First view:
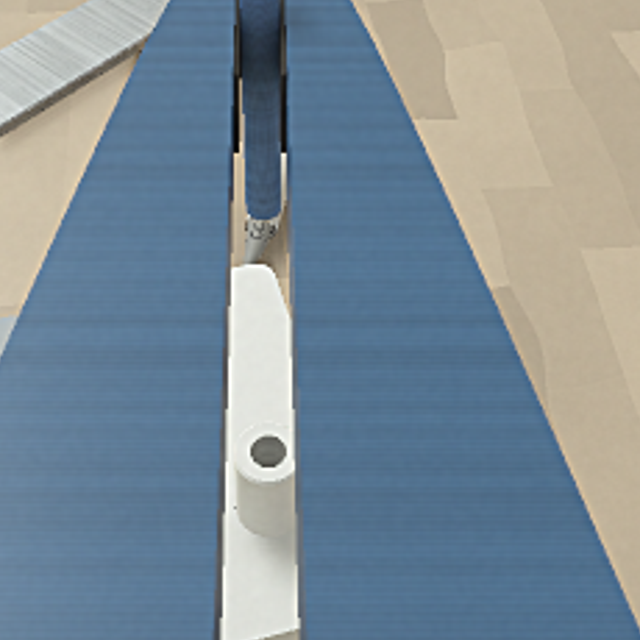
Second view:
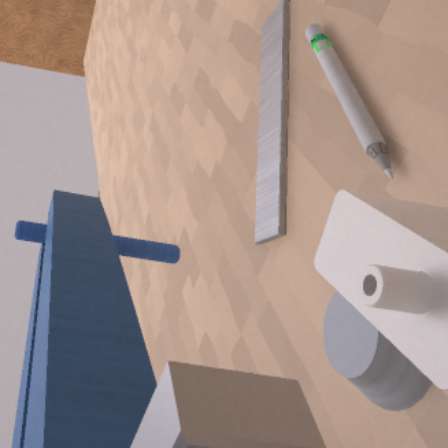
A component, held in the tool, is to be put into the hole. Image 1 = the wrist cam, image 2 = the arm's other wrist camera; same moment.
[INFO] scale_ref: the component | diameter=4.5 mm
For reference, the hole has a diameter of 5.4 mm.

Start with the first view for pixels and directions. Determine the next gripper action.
It's lined up and straight, so slide it straight in.
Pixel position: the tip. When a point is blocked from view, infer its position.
[263, 211]
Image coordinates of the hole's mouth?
[268, 451]
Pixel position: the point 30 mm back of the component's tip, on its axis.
[259, 19]
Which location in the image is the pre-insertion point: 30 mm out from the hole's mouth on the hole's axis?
[265, 313]
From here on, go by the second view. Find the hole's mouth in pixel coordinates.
[369, 285]
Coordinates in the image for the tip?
[178, 254]
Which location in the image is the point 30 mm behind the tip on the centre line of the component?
[54, 235]
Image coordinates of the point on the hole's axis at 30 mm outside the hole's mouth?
[253, 267]
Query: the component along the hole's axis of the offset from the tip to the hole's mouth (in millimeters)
49 mm
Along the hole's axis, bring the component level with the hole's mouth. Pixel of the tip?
[369, 284]
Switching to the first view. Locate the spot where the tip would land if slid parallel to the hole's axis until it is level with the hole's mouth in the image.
[268, 450]
